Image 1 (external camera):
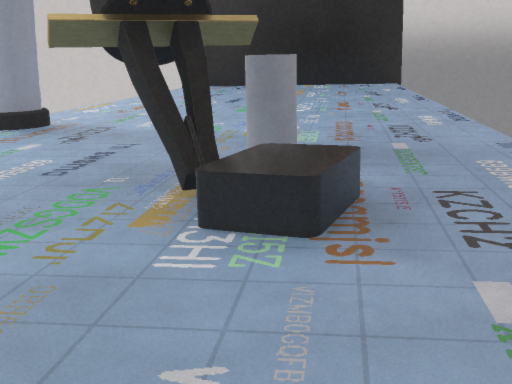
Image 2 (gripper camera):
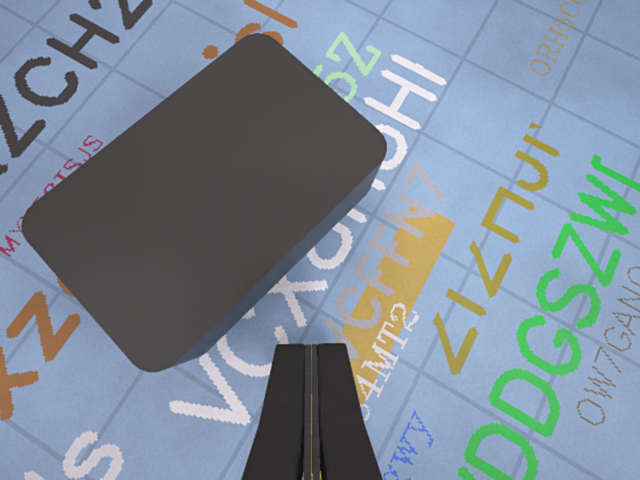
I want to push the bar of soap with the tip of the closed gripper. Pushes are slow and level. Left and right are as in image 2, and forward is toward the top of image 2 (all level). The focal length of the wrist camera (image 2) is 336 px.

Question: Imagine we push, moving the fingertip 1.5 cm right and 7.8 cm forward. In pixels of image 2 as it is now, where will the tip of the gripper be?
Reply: (356, 124)

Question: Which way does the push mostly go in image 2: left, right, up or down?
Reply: up

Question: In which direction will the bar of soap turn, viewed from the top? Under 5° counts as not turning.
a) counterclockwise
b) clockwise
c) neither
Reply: a

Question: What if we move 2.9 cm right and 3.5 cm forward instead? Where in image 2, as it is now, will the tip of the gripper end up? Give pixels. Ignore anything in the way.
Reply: (402, 246)

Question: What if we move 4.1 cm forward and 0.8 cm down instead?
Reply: (311, 234)
